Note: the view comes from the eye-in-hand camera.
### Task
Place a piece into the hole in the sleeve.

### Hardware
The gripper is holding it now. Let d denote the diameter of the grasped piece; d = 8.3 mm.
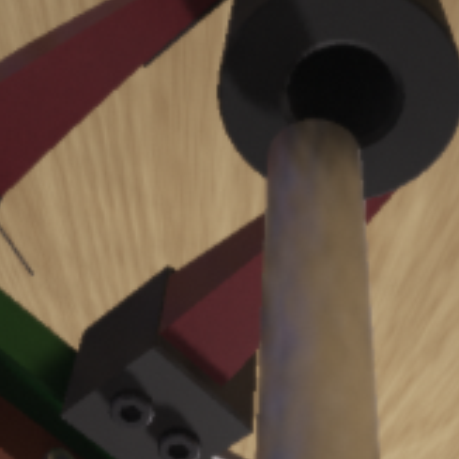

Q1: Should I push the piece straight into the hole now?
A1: Not yet. Tilt the piece's tail end 8° towards the camera, pivoting on its tip. Shift the piece 0.3 cm right and 0.4 cm towards the camera. Then push it straight in.
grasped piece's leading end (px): (314, 157)
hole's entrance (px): (342, 97)
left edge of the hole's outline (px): (287, 99)
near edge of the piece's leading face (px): (312, 119)
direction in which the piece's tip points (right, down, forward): [0.00, -0.77, 0.64]
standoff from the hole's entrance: 0.3 cm
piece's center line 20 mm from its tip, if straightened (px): (316, 285)
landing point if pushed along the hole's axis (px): (314, 141)
